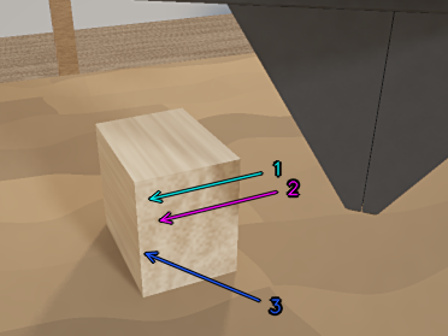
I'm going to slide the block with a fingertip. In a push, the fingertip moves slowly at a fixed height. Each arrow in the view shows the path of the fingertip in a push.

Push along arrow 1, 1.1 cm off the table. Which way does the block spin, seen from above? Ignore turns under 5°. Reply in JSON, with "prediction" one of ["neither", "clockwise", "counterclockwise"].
{"prediction": "counterclockwise"}
